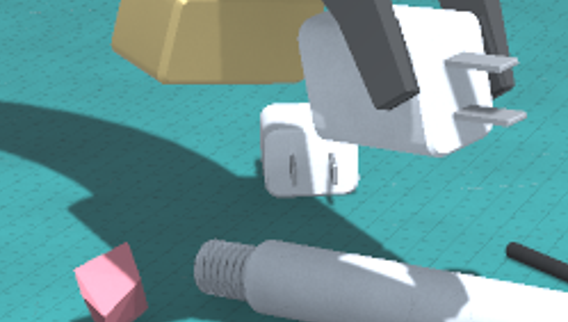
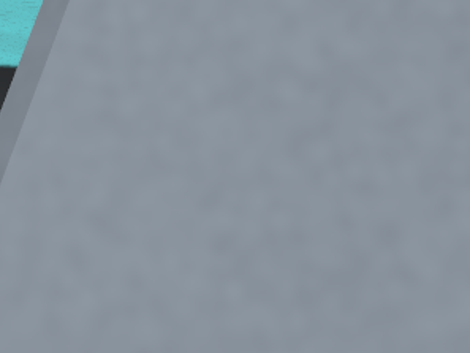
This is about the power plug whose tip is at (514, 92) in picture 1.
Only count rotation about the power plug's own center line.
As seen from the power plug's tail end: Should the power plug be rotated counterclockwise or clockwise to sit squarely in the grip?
Counterclockwise
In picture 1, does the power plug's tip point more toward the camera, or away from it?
Toward
